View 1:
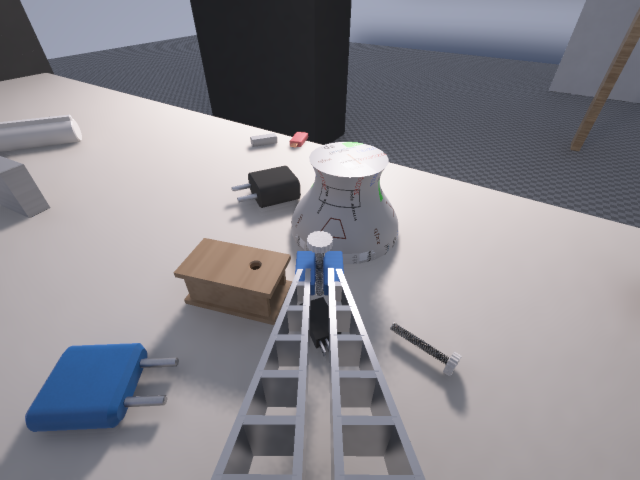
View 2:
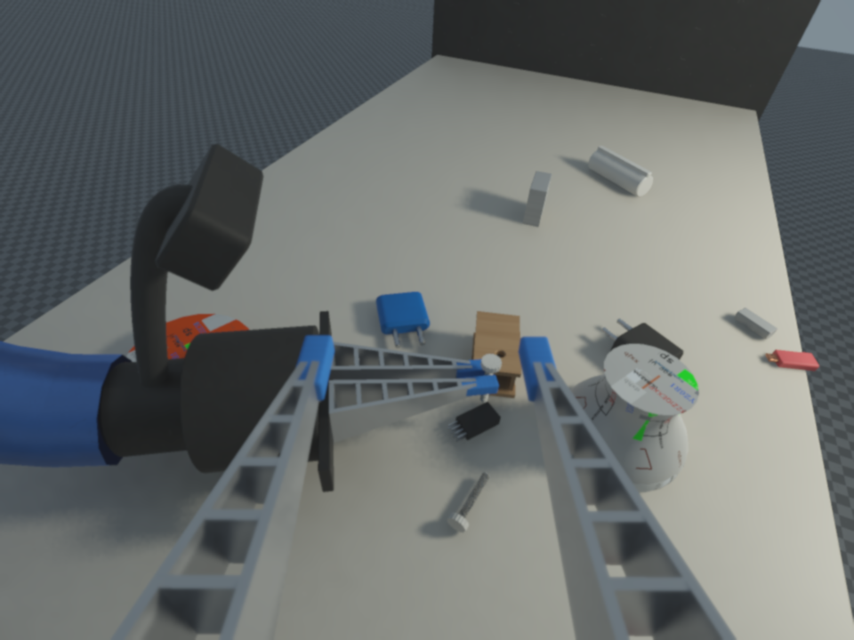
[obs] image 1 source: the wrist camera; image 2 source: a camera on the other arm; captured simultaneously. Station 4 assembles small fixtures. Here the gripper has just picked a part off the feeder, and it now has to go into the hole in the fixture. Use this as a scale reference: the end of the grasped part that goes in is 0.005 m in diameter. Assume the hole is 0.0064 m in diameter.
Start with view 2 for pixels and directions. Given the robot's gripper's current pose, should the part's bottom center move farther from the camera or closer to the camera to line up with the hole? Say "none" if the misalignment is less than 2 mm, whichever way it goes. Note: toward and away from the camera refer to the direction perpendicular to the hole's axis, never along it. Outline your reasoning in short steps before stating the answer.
View 2: bottom at (483, 399), hole at (500, 353)
View 1: bottom at (319, 292), hole at (255, 265)
Let g be the gap along the axis, d the offset away from view 2's camera, and s the offset to the right in view 2
s ≈ -4.5 mm
In view 2 it looks -30.8 mm out along the axis: 0.69 g + 0.73 d + 0.01 s = -30.8
In view 1 it looks 30.5 mm across the axis (right is positive): -0.78 d + 0.62 s = 30.5
Solving: g = 0.6 mm, d = -42.7 mm
So: farther
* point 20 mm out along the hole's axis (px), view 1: (250, 238)
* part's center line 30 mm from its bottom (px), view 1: (319, 250)
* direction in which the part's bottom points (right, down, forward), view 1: [0.00, 0.77, 0.63]
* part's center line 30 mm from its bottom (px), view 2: (489, 368)
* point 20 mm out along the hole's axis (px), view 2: (504, 333)
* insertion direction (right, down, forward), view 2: [-0.04, 0.72, 0.69]
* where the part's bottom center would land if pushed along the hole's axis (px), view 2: (483, 399)
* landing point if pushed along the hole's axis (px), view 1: (319, 293)
